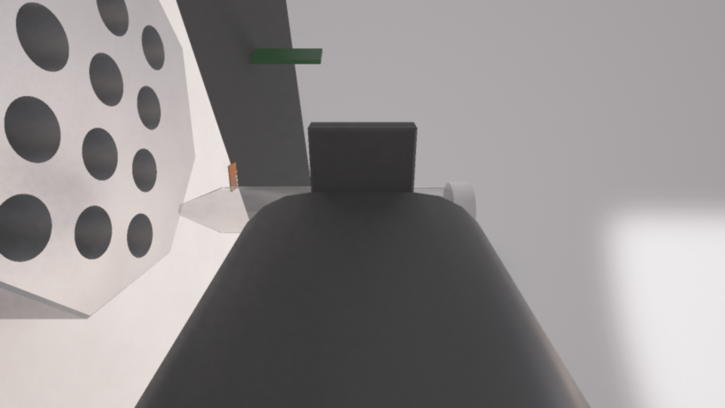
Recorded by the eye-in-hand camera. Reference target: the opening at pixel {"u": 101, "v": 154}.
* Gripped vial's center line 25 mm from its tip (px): (239, 210)

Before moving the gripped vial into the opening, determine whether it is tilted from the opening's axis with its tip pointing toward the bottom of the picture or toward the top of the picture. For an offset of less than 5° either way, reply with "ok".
ok
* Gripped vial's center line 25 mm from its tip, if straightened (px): (239, 210)
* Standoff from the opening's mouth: 25 mm
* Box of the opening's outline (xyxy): [81, 127, 117, 180]
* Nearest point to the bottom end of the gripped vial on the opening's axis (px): (163, 154)

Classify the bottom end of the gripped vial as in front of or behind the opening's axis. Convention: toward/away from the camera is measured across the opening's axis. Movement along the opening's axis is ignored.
Behind

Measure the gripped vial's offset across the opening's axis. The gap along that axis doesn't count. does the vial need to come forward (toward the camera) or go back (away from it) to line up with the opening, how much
forward, 13 mm
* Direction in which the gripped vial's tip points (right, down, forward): [-1.00, 0.00, 0.00]
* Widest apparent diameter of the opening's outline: 53 px
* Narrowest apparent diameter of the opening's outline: 35 px
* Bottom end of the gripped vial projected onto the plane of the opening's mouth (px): (124, 210)
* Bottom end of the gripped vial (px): (181, 210)

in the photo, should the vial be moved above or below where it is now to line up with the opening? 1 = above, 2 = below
1

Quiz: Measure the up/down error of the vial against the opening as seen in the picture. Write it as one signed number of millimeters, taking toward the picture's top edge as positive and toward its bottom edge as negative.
-23 mm
